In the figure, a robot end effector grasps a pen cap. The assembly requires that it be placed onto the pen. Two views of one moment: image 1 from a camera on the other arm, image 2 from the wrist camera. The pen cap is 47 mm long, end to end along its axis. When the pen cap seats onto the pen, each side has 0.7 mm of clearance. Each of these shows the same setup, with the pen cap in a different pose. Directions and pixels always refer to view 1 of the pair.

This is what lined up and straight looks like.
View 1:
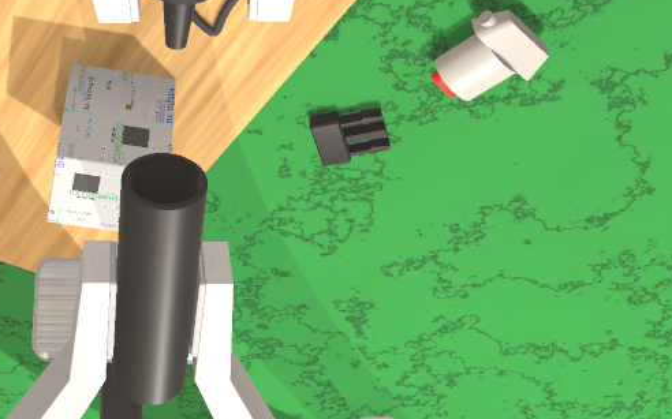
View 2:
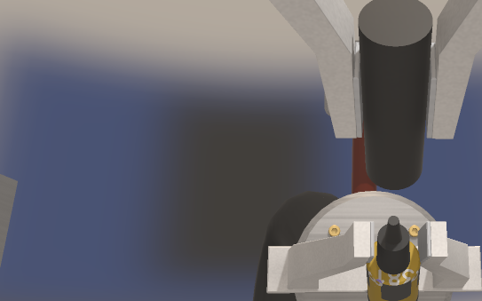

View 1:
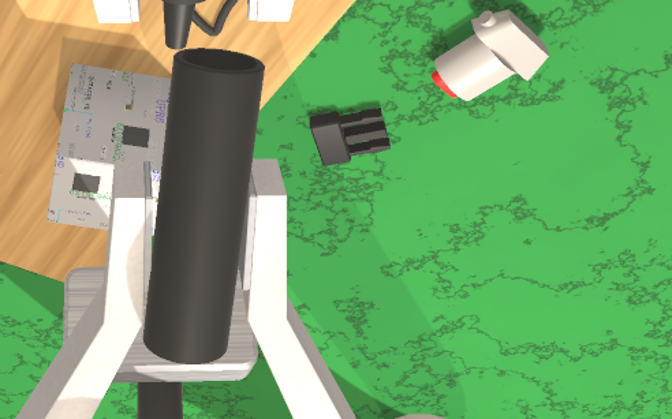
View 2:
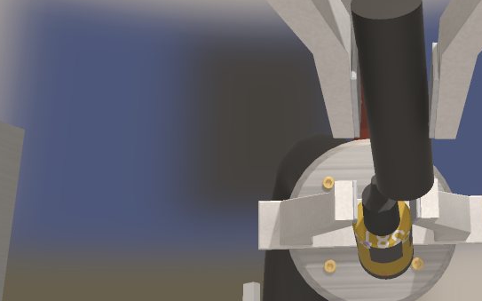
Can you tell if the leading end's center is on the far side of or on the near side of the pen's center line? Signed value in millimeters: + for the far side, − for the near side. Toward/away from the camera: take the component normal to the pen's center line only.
3.9
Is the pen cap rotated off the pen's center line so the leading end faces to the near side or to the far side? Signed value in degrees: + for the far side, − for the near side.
19
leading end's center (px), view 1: (219, 59)

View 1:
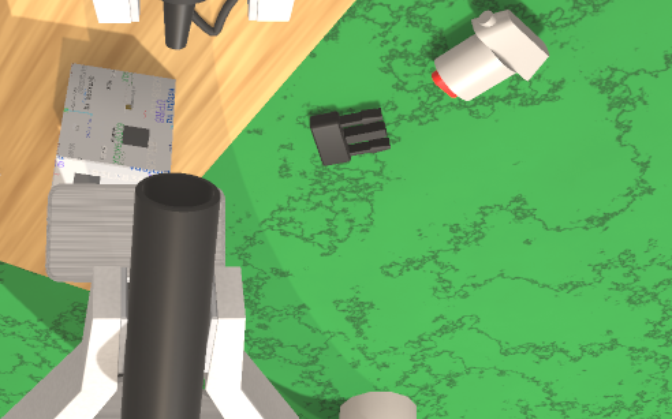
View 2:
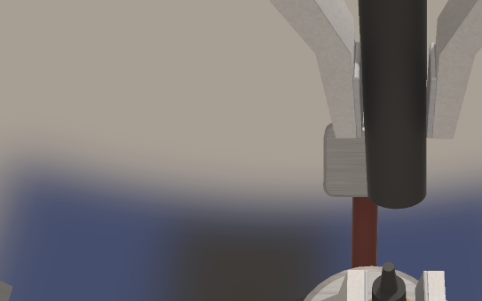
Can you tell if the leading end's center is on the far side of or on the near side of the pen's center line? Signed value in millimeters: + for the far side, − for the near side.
0.6
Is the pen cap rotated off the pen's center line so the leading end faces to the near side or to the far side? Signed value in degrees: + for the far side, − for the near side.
15
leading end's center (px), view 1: (178, 190)

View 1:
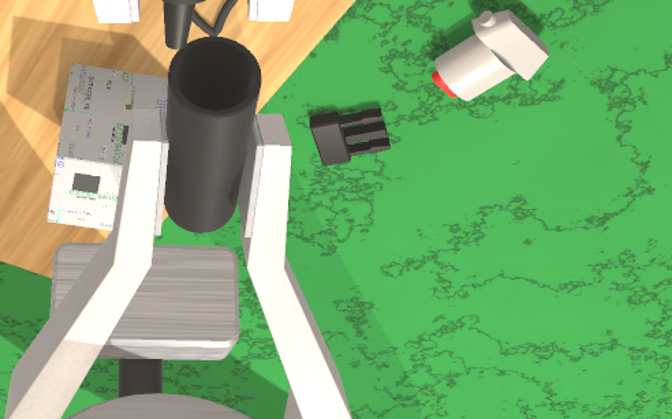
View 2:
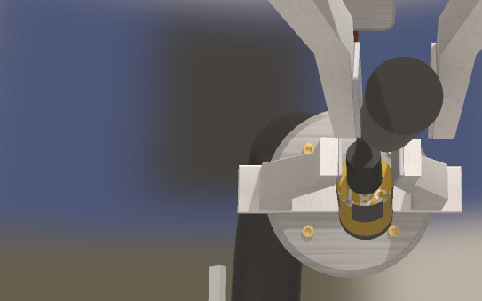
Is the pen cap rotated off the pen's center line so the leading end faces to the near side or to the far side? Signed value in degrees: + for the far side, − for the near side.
-26
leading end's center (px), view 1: (215, 75)
